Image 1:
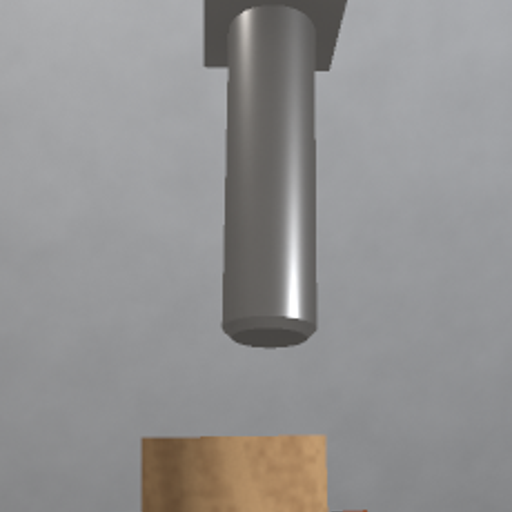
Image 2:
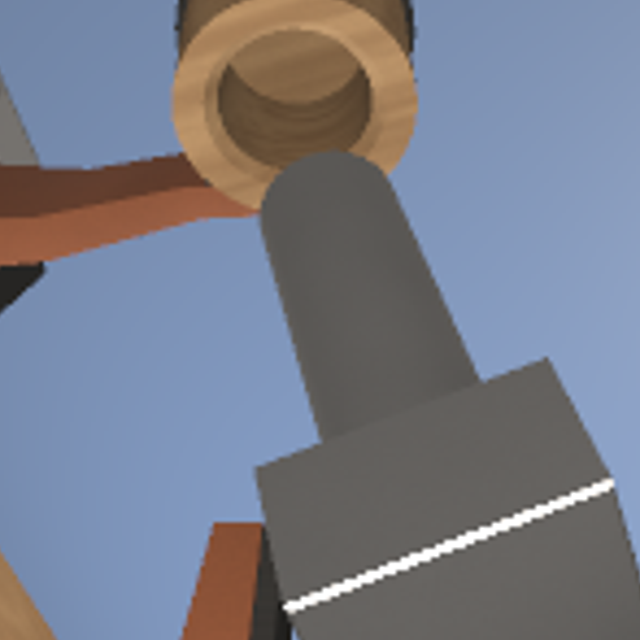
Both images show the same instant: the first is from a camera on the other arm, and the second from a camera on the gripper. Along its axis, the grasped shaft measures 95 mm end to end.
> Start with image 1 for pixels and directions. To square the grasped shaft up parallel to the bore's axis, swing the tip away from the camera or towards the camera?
Away
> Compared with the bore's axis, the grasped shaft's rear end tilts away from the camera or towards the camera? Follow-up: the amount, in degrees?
Away, 9°
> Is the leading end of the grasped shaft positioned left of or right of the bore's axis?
Right
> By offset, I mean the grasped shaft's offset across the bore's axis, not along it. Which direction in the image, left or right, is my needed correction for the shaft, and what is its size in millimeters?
Left, 8 mm
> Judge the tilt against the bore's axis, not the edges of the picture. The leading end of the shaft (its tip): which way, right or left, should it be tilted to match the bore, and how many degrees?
Right, 2°
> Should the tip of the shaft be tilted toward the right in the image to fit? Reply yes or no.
yes
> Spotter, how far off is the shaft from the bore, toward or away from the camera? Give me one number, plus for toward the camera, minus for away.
-3 mm
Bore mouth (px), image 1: (233, 436)
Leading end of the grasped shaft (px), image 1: (269, 338)
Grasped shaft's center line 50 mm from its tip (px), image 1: (270, 123)
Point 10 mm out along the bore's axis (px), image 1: (232, 387)
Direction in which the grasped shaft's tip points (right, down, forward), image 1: [-0.02, 0.96, -0.27]
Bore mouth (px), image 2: (295, 106)
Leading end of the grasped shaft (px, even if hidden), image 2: (326, 207)
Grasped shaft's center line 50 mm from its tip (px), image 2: (397, 400)
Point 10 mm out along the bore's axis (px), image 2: (295, 134)
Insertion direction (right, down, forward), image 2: [-0.09, -0.44, 0.90]
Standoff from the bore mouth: 2.0 cm
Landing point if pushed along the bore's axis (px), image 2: (324, 147)
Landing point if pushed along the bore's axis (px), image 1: (271, 435)
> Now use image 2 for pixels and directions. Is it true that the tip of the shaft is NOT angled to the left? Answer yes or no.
no
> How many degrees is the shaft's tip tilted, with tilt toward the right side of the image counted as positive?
-9°
